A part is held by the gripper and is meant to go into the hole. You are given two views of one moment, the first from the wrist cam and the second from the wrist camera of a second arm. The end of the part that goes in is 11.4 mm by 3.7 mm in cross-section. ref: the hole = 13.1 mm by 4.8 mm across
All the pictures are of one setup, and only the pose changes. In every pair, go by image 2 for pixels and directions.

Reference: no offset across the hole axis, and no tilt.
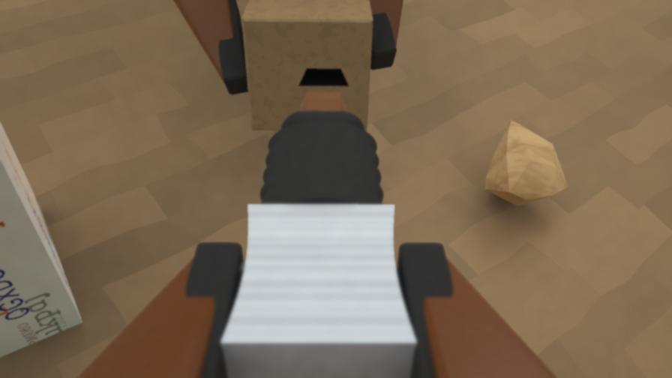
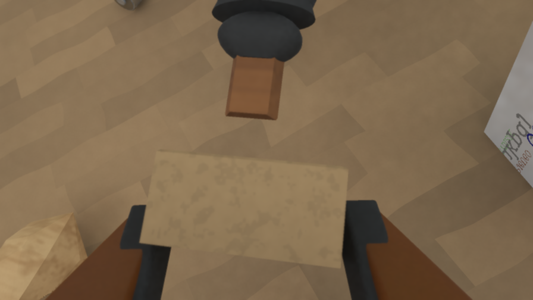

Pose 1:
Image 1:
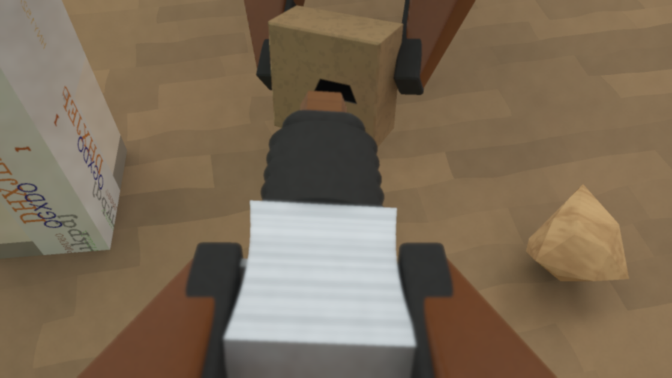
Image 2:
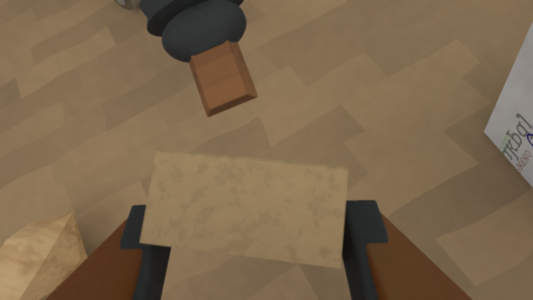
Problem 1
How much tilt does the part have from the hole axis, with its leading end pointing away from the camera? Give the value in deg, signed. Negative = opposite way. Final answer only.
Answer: -7
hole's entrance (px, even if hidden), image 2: (241, 172)

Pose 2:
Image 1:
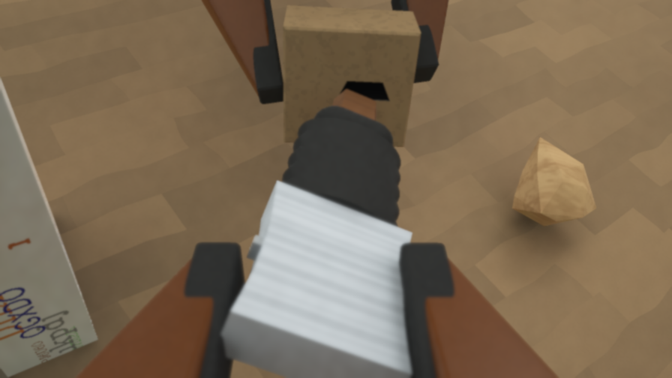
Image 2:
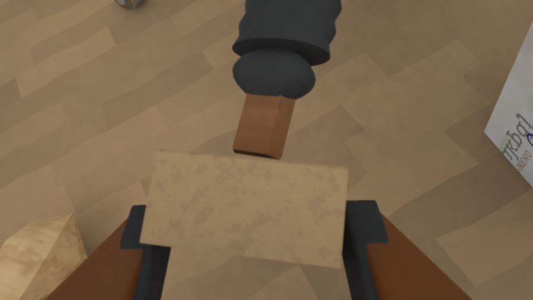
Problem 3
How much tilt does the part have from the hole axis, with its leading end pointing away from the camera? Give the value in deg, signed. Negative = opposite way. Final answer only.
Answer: 1
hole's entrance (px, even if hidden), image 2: (241, 172)

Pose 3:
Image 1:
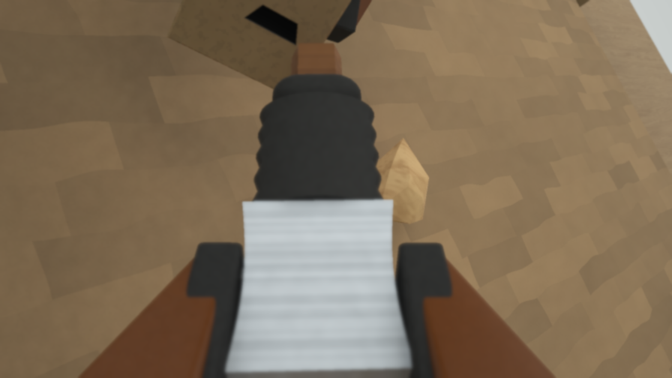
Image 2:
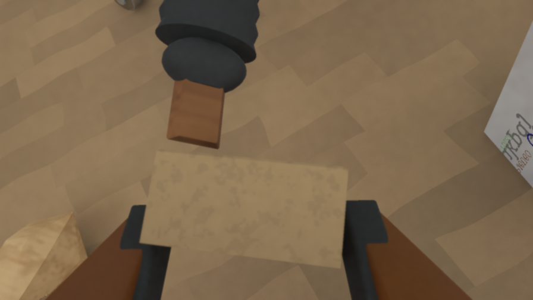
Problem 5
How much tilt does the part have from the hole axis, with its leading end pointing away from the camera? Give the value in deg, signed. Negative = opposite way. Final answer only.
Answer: -6
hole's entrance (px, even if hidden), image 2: (241, 172)

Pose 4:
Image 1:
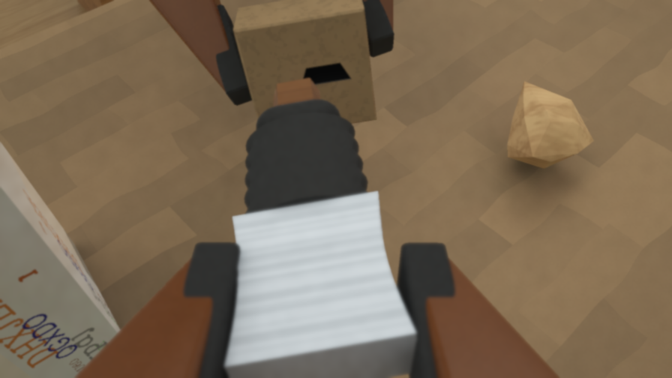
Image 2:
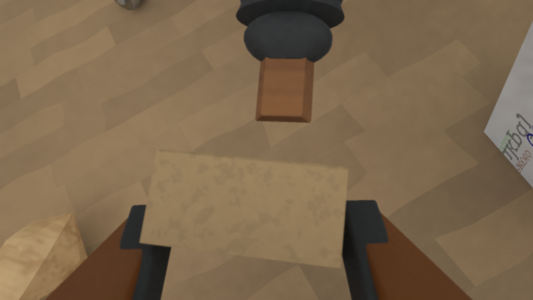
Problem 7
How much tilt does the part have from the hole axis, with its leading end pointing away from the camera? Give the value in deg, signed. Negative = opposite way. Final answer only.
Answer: -3
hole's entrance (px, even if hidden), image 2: (241, 172)

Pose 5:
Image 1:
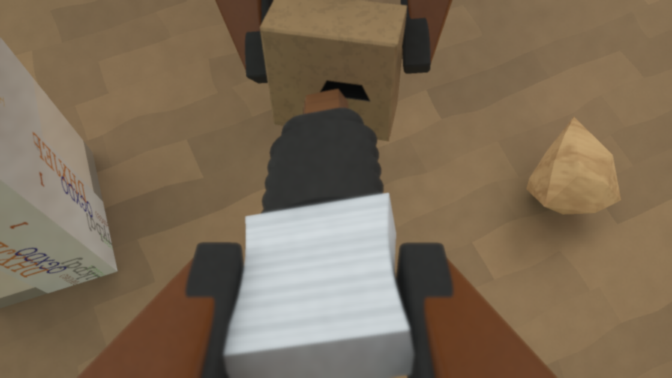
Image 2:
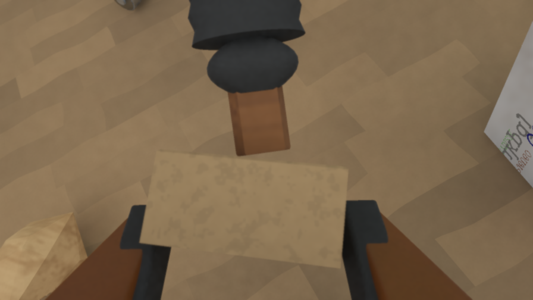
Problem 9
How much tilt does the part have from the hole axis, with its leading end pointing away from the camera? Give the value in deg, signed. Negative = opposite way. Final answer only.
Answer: 13
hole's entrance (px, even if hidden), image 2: (241, 172)
